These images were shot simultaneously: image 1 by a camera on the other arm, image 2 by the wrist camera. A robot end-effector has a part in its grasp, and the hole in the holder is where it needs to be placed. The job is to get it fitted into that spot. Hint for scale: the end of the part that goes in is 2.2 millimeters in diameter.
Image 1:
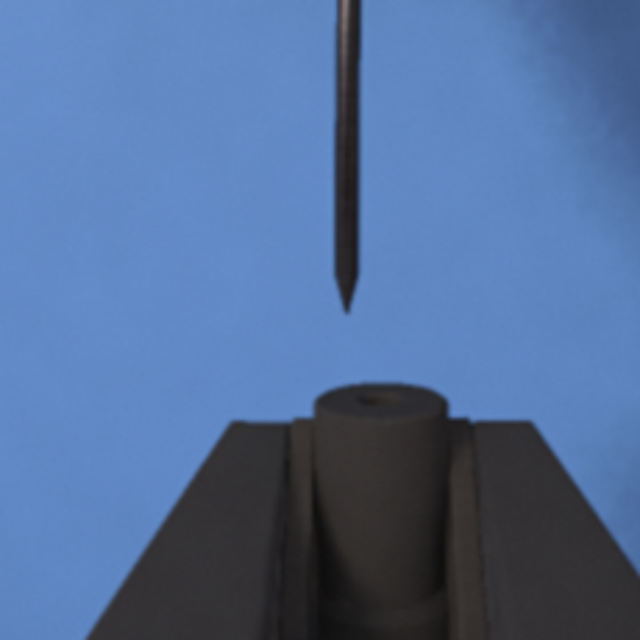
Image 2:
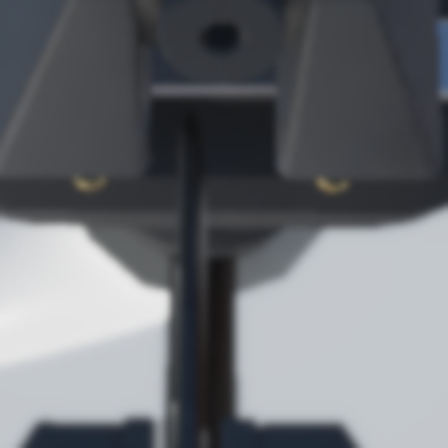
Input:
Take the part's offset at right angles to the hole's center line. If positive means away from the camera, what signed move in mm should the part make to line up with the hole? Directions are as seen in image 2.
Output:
-1.8 mm
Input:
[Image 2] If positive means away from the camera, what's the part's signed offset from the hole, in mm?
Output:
+1.8 mm
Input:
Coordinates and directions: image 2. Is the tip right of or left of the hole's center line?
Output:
Left
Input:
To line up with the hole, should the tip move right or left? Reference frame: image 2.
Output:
Right
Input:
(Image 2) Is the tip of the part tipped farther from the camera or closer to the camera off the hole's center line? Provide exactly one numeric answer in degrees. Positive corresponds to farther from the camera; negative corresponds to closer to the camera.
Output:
4
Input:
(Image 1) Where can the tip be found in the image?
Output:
(346, 313)
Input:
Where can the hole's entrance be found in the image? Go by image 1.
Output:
(381, 398)
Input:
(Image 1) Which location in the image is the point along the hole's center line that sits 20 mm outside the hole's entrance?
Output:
(380, 174)
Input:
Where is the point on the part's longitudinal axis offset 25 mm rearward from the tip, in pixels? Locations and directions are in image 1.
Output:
(348, 24)
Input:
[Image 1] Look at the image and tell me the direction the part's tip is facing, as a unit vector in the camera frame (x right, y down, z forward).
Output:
[-0.01, 1.00, 0.07]
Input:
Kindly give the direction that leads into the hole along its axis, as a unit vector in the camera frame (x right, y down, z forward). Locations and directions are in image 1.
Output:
[-0.01, 0.99, 0.14]
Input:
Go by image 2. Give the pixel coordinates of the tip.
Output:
(191, 111)
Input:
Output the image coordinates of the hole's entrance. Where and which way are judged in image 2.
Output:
(222, 38)
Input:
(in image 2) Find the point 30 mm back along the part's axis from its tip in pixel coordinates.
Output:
(189, 375)
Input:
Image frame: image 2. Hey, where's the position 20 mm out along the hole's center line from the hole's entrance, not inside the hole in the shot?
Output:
(225, 194)
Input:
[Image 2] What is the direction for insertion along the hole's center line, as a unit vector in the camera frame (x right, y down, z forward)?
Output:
[-0.02, -0.74, 0.67]
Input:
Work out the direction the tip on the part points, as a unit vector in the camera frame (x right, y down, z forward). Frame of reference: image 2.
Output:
[-0.02, -0.69, 0.72]
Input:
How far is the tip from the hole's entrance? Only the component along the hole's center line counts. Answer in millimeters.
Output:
8.1 mm
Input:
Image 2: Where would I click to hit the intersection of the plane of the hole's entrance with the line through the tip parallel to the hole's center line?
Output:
(191, 52)
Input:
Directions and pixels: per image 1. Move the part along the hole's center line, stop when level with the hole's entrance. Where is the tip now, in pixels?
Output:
(348, 404)
